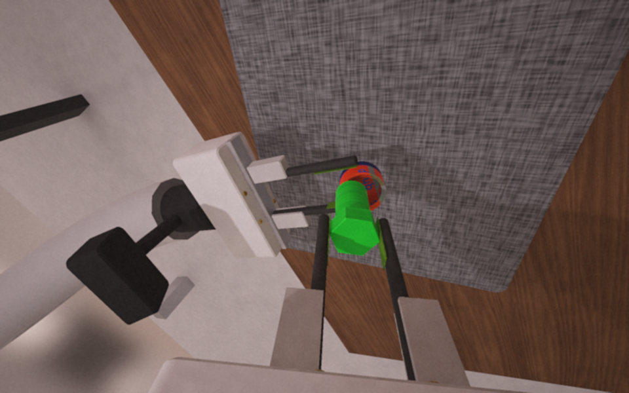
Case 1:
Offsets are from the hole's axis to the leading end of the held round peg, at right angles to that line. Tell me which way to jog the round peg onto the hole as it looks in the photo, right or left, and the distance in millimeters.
Right, 9 millimeters
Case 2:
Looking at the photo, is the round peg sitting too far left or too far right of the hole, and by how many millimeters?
Too far left, 9 mm
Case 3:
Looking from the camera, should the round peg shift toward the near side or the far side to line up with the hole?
Far side
